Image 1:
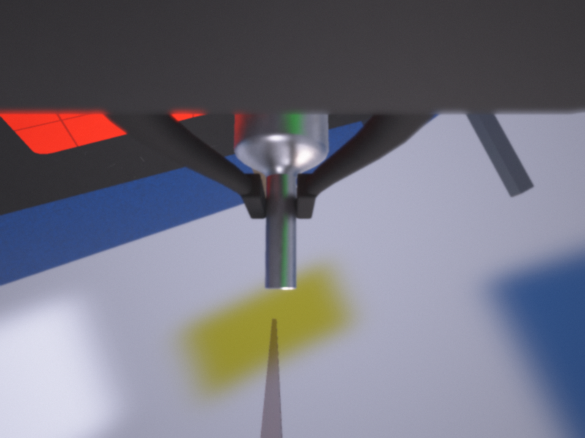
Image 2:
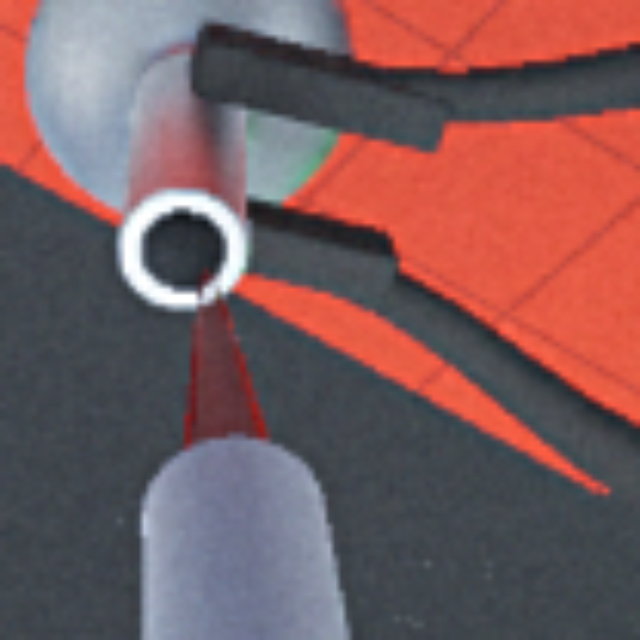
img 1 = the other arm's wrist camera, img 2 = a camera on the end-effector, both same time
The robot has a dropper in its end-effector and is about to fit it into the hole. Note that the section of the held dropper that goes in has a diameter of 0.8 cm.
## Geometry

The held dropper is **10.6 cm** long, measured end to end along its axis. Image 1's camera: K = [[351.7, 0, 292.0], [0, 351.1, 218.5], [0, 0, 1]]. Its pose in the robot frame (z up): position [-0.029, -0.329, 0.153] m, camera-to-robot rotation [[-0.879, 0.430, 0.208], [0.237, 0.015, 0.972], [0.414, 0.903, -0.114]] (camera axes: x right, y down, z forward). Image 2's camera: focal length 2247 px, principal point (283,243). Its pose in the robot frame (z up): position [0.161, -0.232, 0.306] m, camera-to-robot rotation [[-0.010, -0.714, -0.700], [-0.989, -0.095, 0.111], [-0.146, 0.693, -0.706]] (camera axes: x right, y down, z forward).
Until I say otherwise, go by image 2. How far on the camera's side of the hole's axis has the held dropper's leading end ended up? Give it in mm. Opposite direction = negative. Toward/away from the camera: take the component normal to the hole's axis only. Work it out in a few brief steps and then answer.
Image 2: tip at (208,279), hole at (183,250)
Image 1: tip at (274,318), hole at (280,288)
Let g be the gap along the axis, d the offset away from image 2's camera, and s the offset to the right in image 2
s ≈ 2.4 mm
In image 2 it looks 2.5 mm out along the axis: 0.37 g + 0.93 d - 0.01 s = 2.5
In image 1 it looks 10.9 mm out along the axis: 1.0 g + 0.01 s = 10.9
Solving: g = 10.9 mm, d = -1.6 mm
Final answer: 1.6
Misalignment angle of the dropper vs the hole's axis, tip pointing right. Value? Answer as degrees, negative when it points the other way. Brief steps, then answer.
Tip at (208,279)
50 mm back along its center line: (238,561)
If it were straight, that would be at (204,562)
The difference has a component of 34.3 px right
At about 14.79 px/mm, that's 34.3 / 14.79 = 2.3 mm
Its rear end leans asin(2.3 / 50) = 3° that way, so its tip points left
Final answer: -3
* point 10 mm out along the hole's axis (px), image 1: (280,315)
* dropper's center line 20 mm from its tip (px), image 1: (272,376)
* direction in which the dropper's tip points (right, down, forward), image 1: [0.01, -0.97, 0.23]
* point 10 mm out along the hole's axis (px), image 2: (181,292)
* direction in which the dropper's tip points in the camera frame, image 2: [-0.07, -0.37, 0.93]
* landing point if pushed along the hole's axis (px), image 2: (209,234)
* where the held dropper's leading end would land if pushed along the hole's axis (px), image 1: (274,288)
